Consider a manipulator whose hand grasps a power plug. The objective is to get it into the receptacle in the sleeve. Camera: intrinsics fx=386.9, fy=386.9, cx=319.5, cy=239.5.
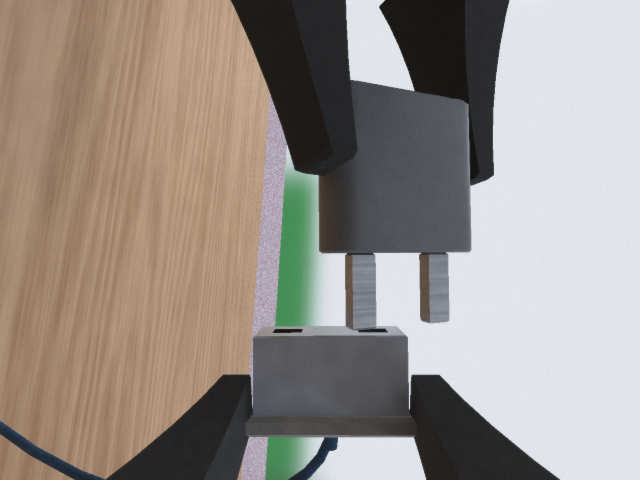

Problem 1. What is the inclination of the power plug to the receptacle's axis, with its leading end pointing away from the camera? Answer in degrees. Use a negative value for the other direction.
0.0

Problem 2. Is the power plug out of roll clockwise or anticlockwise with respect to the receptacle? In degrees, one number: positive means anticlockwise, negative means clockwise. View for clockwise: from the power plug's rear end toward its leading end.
23.7

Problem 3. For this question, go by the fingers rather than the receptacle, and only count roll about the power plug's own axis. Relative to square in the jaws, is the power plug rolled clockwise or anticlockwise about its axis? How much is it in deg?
Clockwise, 11.4°

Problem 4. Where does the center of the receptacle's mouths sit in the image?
(330, 330)

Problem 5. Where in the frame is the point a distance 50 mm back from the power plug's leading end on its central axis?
(396, 129)

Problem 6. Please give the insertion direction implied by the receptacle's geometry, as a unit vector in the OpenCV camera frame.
[0.01, 1.00, -0.04]

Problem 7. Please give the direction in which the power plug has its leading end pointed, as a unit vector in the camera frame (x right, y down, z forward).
[0.01, 1.00, -0.04]

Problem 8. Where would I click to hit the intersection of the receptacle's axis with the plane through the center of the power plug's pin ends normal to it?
(329, 323)

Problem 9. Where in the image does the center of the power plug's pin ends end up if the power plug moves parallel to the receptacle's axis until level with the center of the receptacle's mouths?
(399, 332)
